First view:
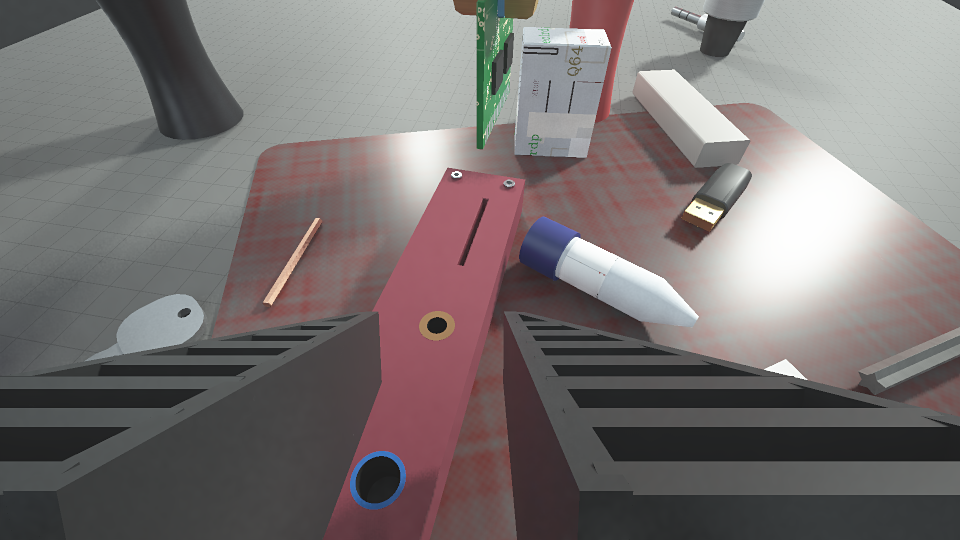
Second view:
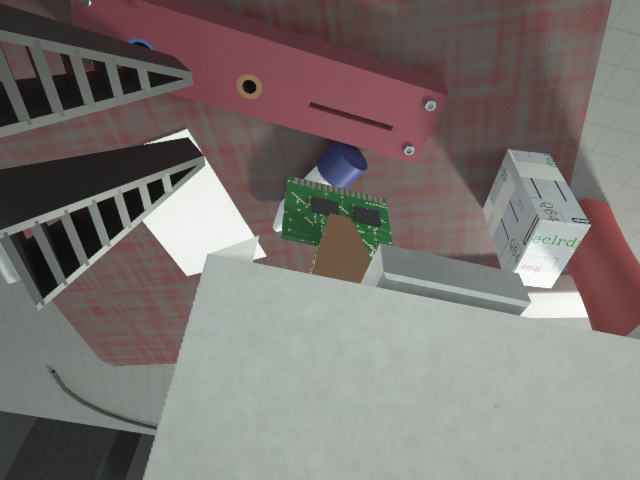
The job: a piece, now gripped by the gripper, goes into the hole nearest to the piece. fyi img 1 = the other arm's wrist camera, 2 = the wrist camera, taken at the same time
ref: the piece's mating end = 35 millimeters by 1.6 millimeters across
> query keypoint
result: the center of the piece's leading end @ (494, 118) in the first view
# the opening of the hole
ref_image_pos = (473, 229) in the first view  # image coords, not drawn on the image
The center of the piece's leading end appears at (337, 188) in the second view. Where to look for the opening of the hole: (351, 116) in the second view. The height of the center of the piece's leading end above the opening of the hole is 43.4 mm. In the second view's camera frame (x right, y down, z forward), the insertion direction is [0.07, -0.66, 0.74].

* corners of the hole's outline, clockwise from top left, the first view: (482, 198), (488, 199), (463, 265), (457, 264)
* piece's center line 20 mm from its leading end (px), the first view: (497, 37)
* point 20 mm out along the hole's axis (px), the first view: (474, 181)
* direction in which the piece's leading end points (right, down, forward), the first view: [-0.01, 0.72, 0.70]
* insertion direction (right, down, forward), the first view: [-0.02, 0.68, 0.73]
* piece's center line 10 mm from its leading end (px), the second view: (337, 206)
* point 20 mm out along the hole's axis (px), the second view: (350, 141)
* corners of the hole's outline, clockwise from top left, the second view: (309, 102), (392, 126), (391, 130), (308, 106)
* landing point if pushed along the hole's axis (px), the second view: (341, 128)
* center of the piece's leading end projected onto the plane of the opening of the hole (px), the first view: (489, 236)
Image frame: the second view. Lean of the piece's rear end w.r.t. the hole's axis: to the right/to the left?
right
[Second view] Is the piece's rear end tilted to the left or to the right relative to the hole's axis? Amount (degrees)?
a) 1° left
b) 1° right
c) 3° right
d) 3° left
c
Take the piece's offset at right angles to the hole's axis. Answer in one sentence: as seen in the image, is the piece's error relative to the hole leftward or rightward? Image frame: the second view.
Its error is leftward.
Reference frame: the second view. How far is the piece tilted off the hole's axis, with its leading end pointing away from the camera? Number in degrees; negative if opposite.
0
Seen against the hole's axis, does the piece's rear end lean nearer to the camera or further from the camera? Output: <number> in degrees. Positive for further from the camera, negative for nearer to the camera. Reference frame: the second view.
0
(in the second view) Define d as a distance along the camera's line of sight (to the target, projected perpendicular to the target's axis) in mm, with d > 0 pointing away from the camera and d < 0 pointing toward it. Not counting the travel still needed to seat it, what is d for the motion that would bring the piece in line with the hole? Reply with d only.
-5.3
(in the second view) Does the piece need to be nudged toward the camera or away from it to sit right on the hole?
Toward it
